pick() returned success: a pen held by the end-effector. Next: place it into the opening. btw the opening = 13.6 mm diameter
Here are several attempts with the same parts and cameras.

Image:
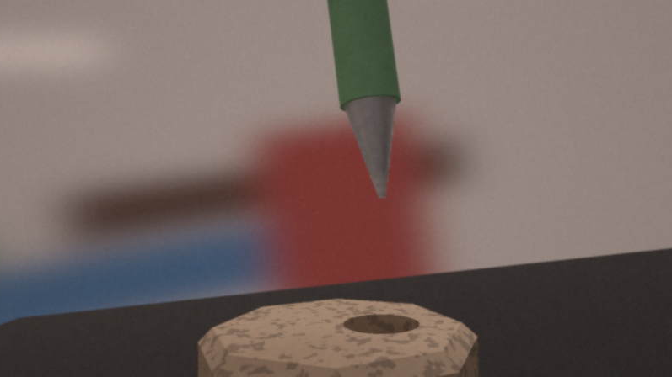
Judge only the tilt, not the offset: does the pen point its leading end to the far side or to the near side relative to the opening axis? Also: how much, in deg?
Near side, 6.0°
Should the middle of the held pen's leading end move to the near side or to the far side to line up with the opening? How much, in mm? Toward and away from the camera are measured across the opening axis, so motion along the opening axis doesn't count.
Far side, 4 mm
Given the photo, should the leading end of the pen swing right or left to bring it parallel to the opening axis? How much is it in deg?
Left, 5.3°
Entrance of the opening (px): [381, 323]
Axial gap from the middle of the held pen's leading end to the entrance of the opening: 23 mm

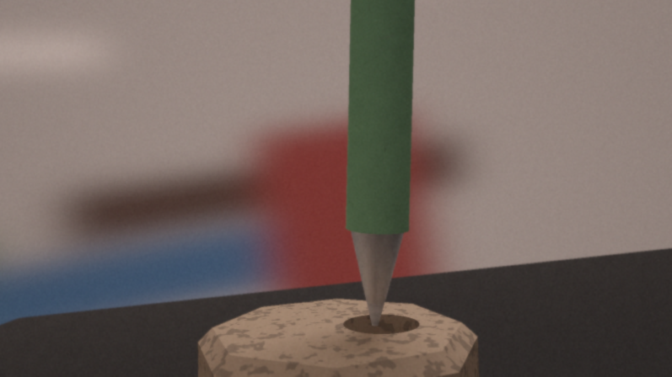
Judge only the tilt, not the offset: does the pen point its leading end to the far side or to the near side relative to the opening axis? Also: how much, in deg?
Far side, 4.8°
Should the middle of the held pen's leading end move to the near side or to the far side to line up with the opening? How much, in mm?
Far side, 2 mm
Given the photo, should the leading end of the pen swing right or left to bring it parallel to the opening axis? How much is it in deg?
Right, 3.1°
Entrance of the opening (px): [381, 323]
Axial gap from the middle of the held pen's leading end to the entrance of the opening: 0 mm

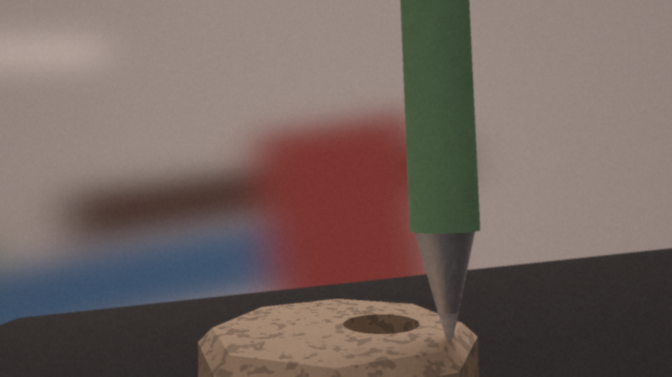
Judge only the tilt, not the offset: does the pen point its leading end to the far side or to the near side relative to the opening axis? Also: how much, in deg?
Far side, 0.1°
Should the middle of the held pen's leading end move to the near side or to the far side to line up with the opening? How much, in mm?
Far side, 9 mm
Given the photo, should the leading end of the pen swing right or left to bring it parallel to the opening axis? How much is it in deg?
Left, 0.3°
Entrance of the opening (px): [381, 323]
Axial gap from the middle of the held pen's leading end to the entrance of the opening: 0 mm

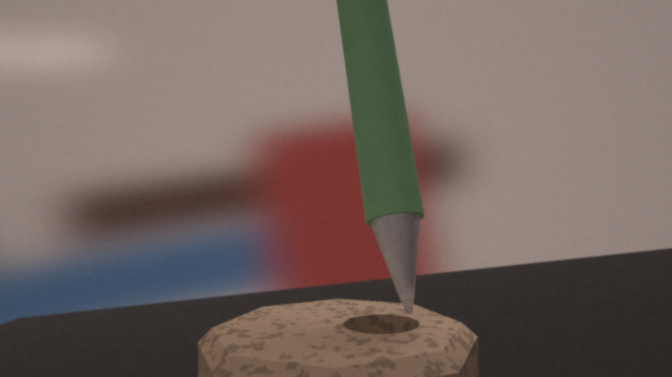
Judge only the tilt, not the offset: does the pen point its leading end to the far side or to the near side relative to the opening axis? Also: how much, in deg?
Near side, 16.7°
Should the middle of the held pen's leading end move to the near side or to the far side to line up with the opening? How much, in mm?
Far side, 1 mm
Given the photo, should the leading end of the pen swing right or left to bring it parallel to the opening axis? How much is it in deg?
Left, 6.4°
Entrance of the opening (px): [381, 323]
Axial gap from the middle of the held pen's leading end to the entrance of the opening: 2 mm

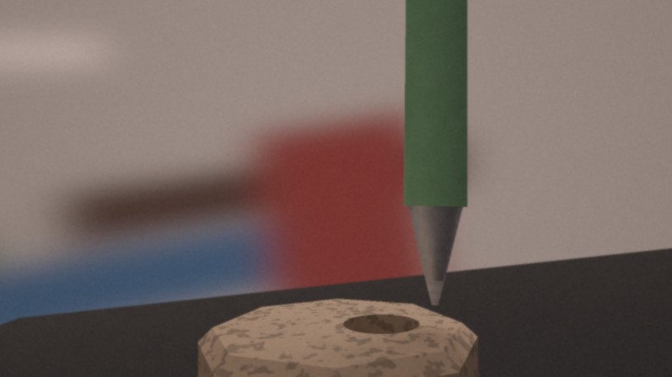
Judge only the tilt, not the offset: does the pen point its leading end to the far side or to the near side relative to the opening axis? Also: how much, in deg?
Near side, 2.1°
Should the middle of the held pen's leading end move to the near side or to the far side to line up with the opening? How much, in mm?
Far side, 2 mm
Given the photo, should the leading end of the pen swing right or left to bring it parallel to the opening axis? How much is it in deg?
Right, 2.5°
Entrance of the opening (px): [381, 323]
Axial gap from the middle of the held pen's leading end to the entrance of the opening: 4 mm

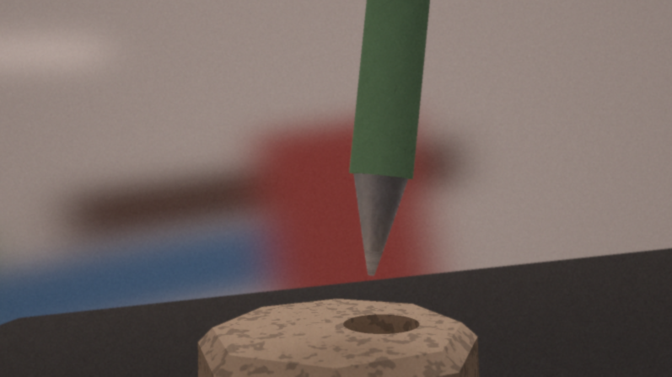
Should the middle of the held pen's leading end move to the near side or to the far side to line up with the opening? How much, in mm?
Far side, 5 mm
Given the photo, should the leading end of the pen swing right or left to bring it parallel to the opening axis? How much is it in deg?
Right, 7.4°
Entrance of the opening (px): [381, 323]
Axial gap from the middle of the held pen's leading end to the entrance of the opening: 9 mm

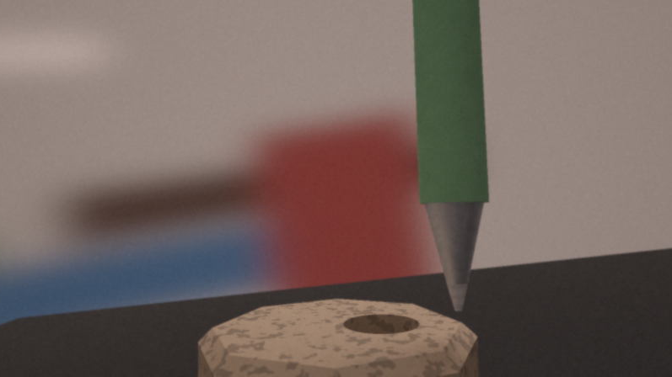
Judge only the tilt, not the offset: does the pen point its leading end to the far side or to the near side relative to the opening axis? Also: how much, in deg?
Near side, 3.5°
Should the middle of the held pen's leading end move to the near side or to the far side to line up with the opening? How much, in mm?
Far side, 9 mm
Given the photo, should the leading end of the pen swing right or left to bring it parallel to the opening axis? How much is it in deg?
Right, 0.1°
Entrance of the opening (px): [381, 323]
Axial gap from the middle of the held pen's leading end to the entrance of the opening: 4 mm

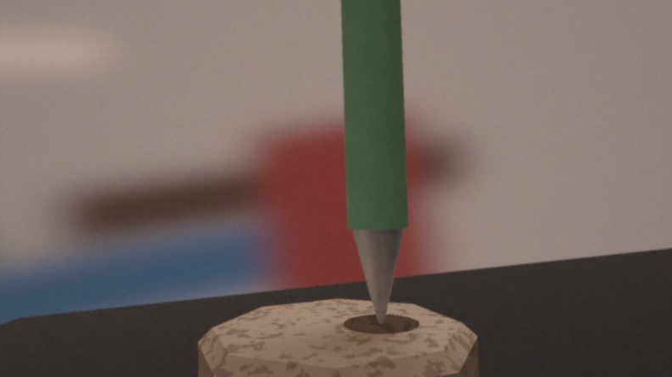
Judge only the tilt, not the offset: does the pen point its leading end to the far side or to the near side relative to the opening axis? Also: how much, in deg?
0.0°
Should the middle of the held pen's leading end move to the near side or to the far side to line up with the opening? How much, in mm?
0 mm
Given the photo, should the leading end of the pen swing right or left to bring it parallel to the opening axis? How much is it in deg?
0.0°
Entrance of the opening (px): [381, 323]
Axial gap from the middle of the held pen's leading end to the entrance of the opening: 0 mm
